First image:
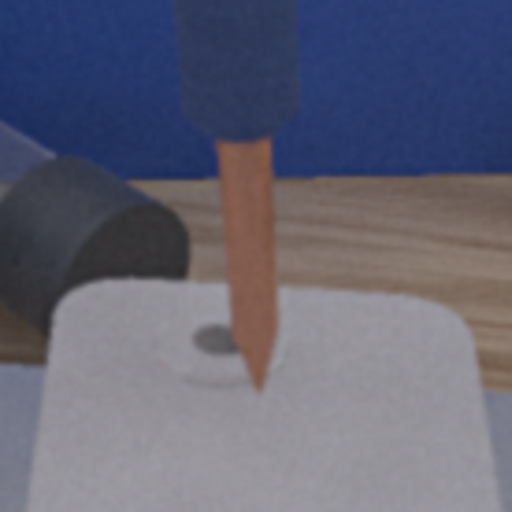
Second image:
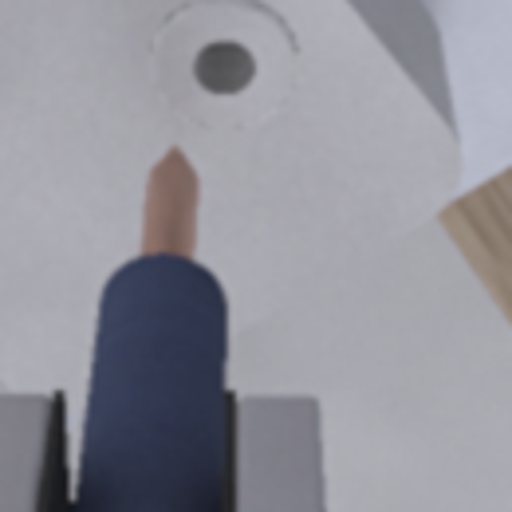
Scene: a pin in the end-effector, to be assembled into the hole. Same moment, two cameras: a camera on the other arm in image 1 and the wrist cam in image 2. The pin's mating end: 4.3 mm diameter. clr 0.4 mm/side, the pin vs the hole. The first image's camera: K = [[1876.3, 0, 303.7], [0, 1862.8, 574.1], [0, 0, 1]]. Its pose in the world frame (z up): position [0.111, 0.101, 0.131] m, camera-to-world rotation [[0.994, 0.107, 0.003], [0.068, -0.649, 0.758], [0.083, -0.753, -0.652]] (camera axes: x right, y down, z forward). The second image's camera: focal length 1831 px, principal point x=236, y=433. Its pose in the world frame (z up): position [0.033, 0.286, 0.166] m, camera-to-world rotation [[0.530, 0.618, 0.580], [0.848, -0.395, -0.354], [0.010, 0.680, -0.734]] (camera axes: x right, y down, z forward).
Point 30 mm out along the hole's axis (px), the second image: x=226, y=296
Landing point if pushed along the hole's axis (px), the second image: x=175, y=146
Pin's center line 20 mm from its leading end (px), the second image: x=166, y=264
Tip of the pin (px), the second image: x=175, y=148
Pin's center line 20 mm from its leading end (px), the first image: x=246, y=182
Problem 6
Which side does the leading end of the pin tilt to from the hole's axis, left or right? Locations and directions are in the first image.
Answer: Right
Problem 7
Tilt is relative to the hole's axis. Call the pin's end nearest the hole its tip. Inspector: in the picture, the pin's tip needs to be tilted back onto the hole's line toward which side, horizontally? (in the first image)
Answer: Left
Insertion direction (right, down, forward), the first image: [-0.08, 0.75, 0.65]
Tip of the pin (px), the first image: x=259, y=391
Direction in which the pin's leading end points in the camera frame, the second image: [0.00, -0.57, 0.82]
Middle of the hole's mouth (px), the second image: x=224, y=68
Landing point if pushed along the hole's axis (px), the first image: x=259, y=392
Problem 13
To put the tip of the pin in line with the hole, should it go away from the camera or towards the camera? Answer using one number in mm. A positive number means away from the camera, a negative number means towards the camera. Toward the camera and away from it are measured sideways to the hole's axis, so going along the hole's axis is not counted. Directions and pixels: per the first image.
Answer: +7.8
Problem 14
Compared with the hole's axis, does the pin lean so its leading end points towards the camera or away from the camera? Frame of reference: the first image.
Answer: Towards
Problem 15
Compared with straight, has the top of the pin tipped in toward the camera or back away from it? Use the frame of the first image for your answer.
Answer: It has tipped 4 degrees back away from the camera.
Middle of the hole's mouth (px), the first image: x=219, y=340
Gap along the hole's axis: 0.2 mm
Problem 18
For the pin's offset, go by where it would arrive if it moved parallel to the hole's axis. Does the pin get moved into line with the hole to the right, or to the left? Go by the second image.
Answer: right
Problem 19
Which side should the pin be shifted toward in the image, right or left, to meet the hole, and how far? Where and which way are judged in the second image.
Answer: Right, 4.1 mm
